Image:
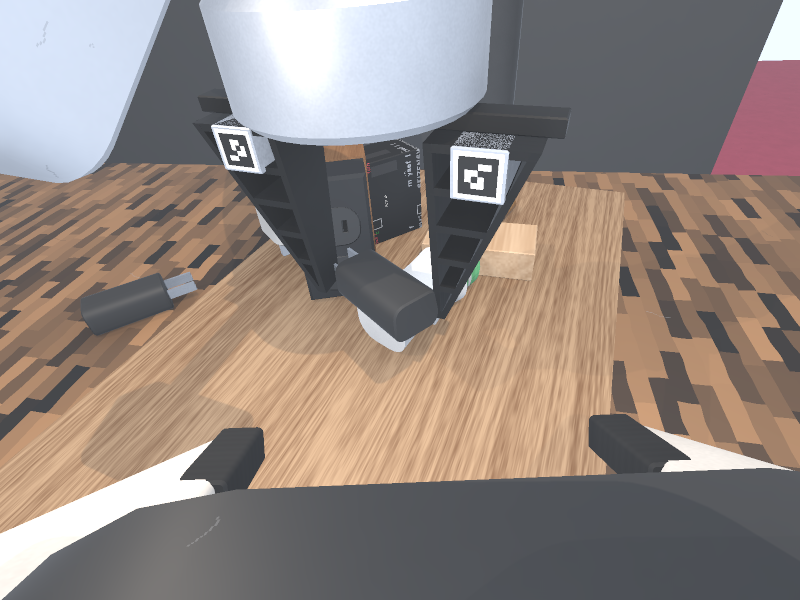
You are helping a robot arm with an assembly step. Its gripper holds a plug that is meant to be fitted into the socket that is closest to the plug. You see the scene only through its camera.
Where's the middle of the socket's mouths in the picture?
x=333, y=227
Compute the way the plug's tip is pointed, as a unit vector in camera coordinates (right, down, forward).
[-0.62, -0.45, 0.64]
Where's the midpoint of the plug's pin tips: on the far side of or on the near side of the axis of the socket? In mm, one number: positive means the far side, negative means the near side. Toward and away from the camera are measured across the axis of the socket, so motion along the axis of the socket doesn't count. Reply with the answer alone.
-1.1
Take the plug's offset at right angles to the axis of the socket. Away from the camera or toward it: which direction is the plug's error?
Toward the camera.
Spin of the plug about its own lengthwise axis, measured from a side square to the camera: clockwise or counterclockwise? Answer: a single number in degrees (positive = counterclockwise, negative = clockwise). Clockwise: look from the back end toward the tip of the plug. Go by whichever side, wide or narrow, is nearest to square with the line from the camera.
-35.4
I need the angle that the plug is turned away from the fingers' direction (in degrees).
87.6
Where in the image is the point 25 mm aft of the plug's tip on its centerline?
x=366, y=278
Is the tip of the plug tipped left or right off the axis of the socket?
left
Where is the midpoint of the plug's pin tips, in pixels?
x=338, y=257
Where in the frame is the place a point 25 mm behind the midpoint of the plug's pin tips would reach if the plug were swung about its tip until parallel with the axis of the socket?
x=339, y=287
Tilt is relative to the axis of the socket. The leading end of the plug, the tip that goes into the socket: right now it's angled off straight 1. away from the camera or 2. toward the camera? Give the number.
1
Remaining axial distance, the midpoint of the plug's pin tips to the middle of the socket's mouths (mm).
32.1 mm
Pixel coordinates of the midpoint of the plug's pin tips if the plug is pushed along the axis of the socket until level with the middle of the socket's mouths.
x=336, y=226
